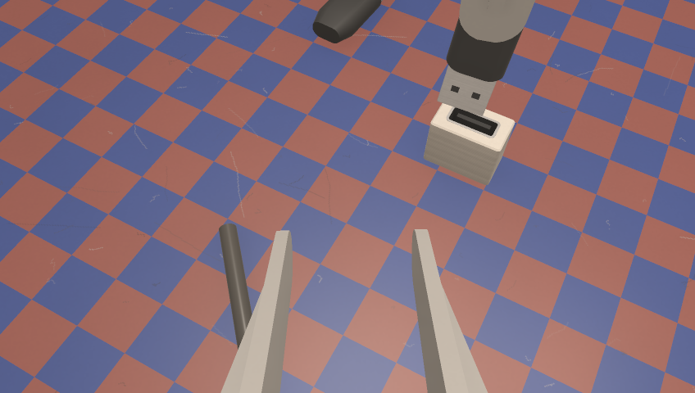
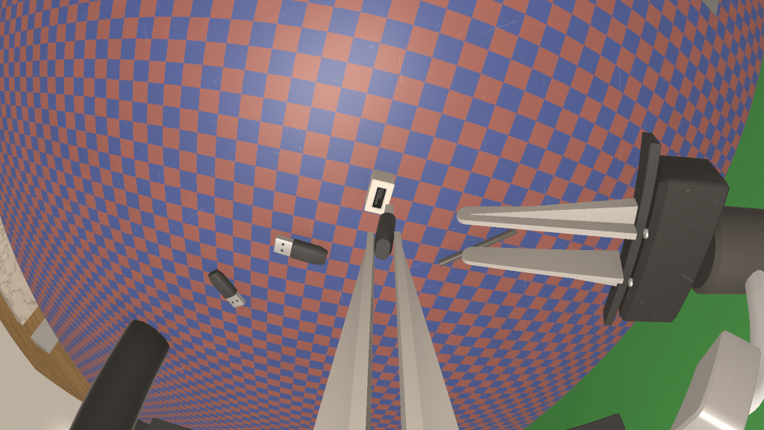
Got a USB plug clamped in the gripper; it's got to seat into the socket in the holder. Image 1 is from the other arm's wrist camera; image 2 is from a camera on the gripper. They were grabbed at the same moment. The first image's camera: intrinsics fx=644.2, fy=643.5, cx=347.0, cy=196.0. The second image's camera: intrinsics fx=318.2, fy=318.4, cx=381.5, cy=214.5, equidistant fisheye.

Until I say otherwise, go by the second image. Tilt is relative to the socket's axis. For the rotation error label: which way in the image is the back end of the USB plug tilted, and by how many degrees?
Left, 5°
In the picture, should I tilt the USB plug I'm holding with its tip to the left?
Yes
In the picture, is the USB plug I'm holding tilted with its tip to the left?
No
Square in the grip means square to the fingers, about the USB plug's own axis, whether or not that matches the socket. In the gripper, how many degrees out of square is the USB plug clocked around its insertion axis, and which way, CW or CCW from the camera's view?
8° CW
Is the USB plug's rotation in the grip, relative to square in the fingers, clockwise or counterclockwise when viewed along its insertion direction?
Clockwise
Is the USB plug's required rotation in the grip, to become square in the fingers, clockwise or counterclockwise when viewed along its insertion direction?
Counterclockwise
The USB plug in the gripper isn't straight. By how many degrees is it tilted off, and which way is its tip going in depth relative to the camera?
4°, tip away from the camera
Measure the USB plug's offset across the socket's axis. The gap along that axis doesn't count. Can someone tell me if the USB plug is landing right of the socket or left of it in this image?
It's landing right of it.
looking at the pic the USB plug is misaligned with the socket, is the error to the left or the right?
to the right
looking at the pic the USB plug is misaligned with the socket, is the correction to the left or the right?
to the left
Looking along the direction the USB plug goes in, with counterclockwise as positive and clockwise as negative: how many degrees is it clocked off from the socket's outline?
8°
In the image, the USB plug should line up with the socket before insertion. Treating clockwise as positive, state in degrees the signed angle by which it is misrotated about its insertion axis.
-8°
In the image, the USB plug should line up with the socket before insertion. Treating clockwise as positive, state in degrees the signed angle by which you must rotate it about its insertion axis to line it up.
+8°
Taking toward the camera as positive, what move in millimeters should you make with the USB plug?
4.6 mm
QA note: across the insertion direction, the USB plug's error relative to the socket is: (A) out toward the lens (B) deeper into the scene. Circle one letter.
B
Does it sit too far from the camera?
Yes.
